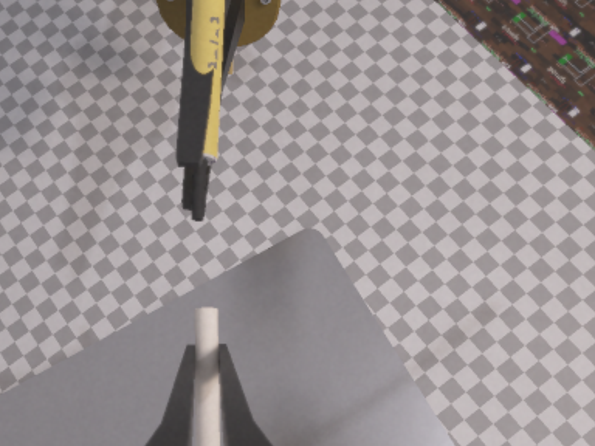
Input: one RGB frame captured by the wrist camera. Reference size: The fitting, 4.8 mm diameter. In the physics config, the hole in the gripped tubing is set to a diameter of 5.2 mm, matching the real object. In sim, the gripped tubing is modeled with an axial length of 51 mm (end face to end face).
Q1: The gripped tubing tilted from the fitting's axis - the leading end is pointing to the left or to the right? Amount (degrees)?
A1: 3 degrees left
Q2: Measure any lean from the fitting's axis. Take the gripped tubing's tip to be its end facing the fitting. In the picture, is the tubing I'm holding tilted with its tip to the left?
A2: Yes
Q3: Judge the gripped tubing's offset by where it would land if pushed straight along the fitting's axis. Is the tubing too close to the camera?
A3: No.
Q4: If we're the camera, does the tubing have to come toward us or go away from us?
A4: toward us
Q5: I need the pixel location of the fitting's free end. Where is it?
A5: (197, 219)
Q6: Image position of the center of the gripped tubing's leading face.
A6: (206, 308)
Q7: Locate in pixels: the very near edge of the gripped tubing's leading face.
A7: (206, 307)
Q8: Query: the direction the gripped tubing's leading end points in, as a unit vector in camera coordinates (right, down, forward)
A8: [-0.02, -0.99, 0.15]
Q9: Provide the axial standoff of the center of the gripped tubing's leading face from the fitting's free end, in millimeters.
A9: 27.2
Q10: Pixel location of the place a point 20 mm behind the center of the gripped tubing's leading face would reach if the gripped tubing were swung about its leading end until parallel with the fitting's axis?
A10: (203, 370)
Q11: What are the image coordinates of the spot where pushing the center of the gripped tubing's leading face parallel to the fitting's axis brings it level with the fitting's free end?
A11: (210, 228)
